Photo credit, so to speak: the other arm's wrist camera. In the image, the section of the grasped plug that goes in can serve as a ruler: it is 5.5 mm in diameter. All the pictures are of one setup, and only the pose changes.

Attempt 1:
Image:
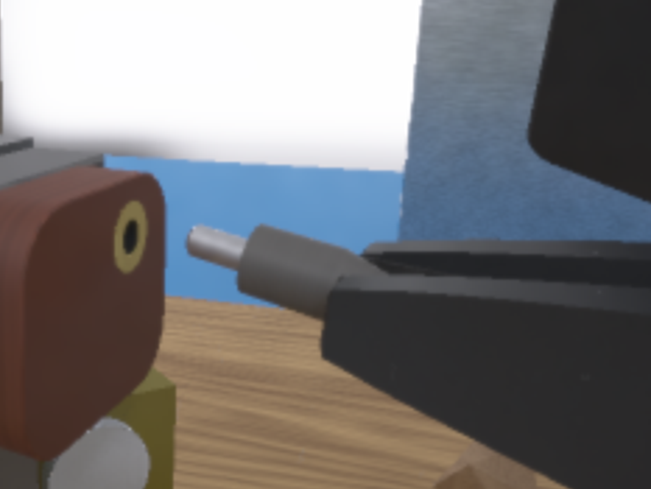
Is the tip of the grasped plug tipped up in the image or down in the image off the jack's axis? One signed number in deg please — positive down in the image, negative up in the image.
-9
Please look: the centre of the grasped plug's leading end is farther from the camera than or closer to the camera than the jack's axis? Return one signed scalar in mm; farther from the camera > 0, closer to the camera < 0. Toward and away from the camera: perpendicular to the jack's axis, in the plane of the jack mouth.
5.9
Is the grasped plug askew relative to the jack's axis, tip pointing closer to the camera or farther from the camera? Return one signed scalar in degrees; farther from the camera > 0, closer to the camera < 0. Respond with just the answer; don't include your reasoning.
2

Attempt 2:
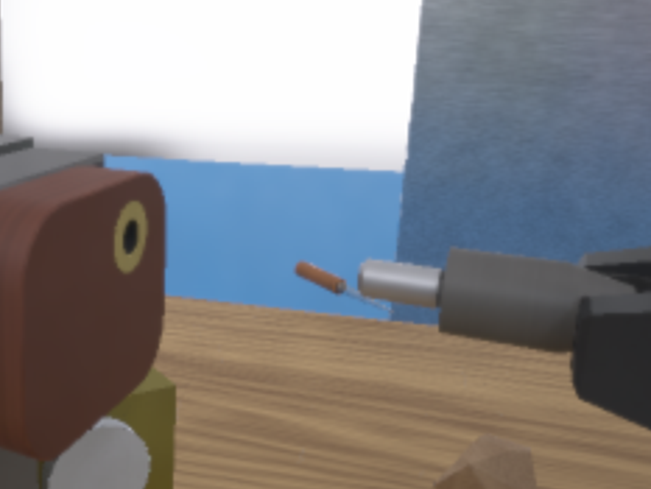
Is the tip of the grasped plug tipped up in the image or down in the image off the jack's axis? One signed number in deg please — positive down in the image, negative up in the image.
0
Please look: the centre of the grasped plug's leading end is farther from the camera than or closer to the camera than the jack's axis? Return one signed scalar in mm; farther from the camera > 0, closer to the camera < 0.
-0.9
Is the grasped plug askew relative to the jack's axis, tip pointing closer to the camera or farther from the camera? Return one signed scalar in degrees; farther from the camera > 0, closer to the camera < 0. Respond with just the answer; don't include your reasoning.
0

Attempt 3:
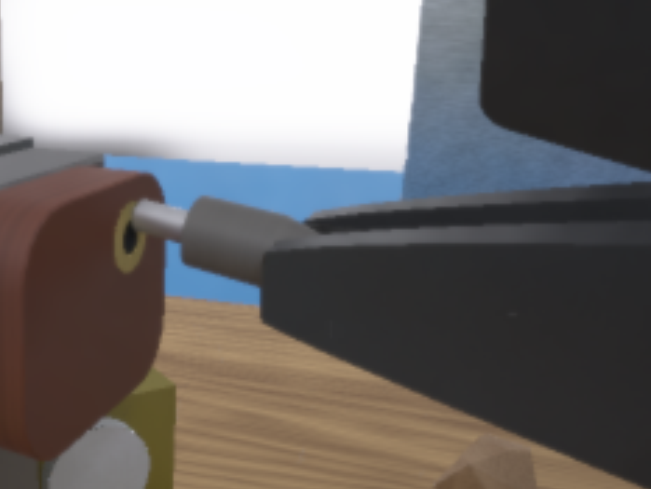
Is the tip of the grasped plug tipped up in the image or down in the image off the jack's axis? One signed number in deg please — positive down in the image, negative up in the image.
-7
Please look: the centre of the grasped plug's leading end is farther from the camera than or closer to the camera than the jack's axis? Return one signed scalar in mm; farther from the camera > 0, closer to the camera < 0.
0.3
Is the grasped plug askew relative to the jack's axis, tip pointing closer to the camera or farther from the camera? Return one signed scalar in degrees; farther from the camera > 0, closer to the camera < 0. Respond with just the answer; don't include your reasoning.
2

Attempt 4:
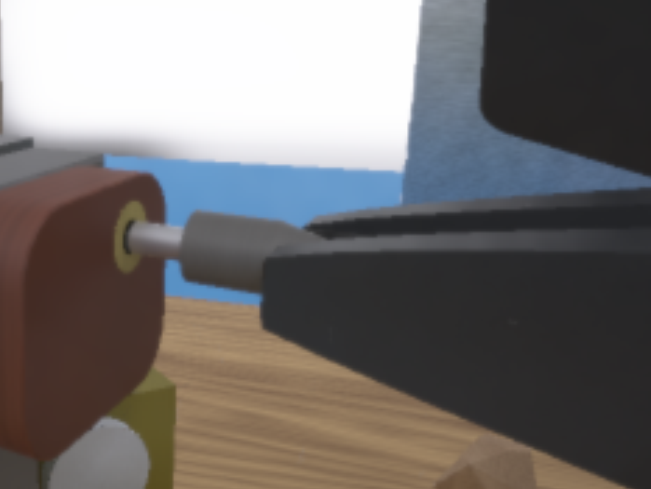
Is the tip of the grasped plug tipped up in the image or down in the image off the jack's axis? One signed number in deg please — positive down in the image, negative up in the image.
0
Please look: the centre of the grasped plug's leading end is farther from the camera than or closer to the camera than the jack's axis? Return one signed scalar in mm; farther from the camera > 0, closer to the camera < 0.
0.0
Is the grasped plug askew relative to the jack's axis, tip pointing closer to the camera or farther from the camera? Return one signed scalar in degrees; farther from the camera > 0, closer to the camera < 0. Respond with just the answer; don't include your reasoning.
0

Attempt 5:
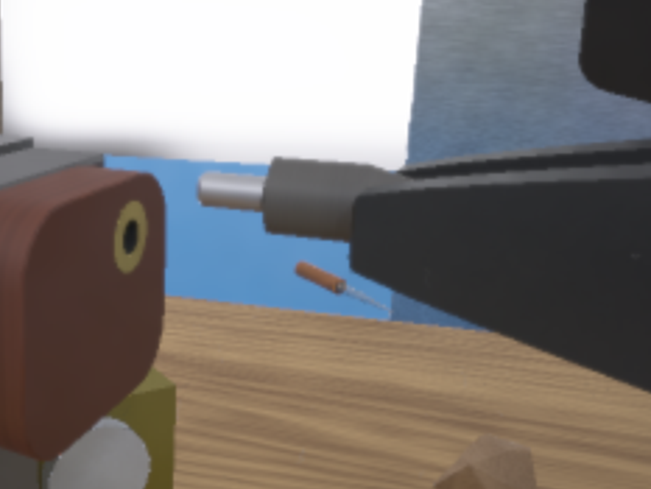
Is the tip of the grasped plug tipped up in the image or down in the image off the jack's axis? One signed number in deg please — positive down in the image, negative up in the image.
1
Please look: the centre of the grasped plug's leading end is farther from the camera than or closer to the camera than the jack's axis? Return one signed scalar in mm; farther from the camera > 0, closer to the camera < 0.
-1.9
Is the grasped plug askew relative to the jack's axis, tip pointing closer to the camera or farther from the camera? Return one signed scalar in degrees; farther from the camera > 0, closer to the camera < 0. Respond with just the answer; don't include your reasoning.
-6

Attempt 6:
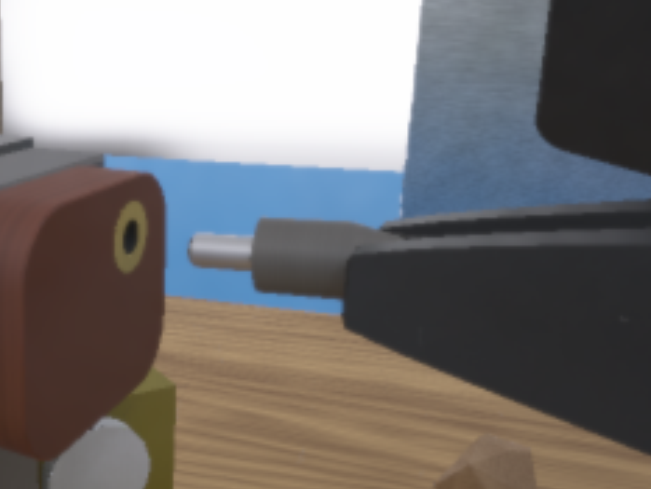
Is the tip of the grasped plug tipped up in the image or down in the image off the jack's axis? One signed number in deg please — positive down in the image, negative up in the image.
4
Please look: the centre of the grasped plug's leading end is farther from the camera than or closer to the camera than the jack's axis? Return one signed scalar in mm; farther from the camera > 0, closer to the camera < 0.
1.0
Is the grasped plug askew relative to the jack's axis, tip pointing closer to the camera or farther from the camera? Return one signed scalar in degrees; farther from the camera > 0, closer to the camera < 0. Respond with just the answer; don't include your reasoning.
-4

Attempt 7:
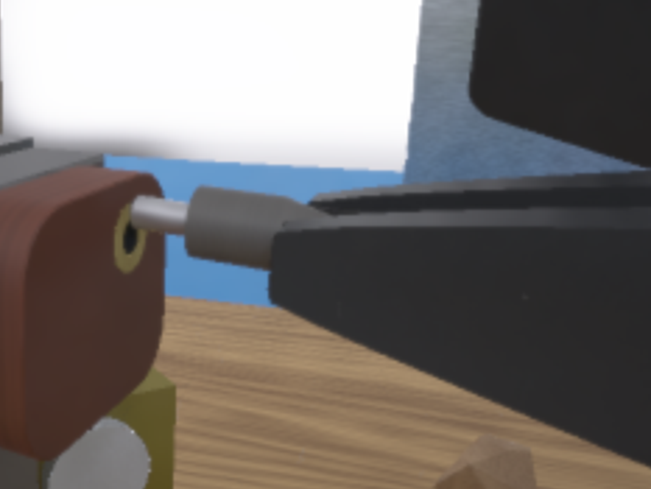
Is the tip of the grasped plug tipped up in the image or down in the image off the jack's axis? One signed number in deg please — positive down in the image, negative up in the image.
-1
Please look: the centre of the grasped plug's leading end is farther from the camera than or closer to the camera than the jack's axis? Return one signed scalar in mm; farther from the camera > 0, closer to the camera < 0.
-1.0
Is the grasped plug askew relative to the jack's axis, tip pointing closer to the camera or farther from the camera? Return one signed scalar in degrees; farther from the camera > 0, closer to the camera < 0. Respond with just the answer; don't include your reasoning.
-3

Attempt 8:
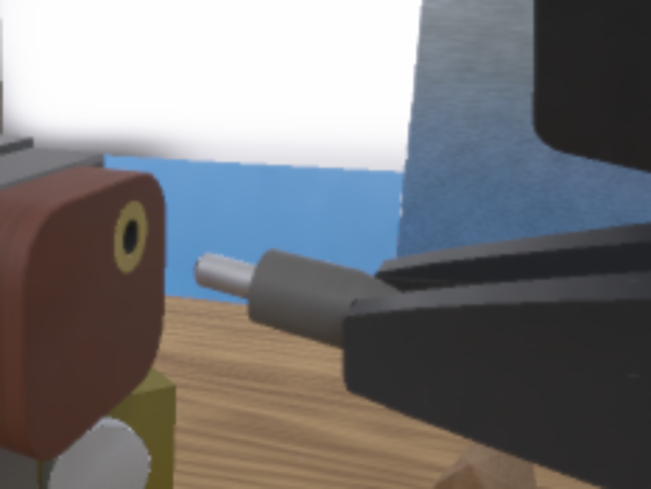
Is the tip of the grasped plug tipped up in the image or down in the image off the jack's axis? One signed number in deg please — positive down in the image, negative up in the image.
-6
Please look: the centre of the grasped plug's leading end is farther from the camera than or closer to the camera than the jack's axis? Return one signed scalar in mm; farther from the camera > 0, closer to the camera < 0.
1.6
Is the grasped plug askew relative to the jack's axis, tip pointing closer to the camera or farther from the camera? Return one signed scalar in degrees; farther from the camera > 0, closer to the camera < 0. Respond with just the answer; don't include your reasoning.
5
